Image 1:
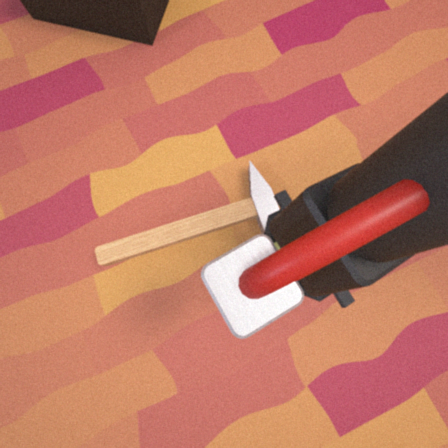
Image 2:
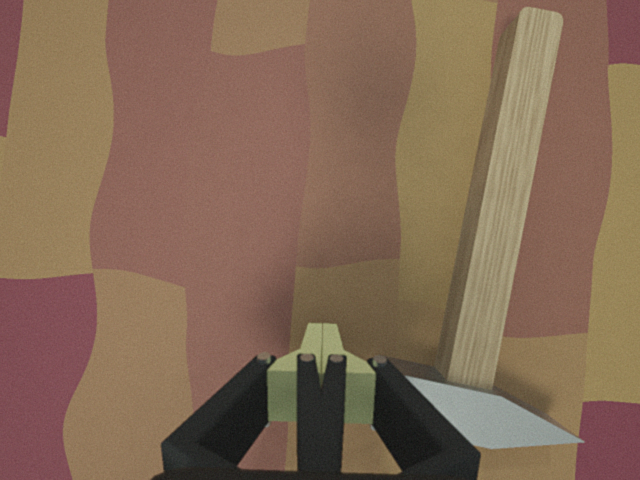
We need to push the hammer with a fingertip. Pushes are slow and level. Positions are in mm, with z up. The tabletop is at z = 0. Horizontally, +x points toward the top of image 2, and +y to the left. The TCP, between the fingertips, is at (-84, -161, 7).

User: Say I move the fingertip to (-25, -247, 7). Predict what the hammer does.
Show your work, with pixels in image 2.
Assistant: The push goes from (322, 344) to (510, 212).
In image 2, it goes mostly right.
The center of mass is at (457, 377). Projected to the push's height, it's at (454, 374).
The push's line passes above the center of mass.
Pushing right, above the center of mass, turns it clockwise.
Answer: It slides, and turns clockwise by about 20° (seen from above).
